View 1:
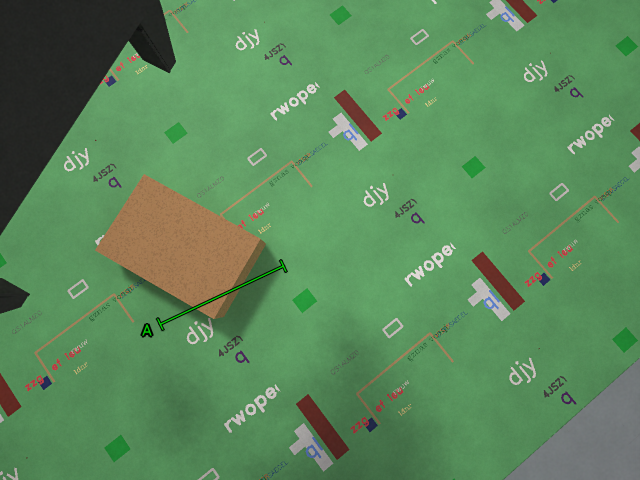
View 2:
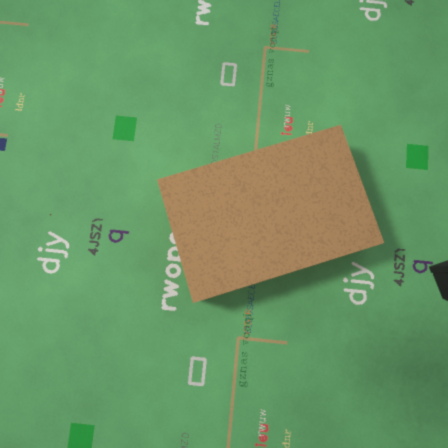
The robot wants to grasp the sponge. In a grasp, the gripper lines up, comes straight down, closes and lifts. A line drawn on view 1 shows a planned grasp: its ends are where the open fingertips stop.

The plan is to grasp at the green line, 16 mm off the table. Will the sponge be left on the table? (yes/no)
yes
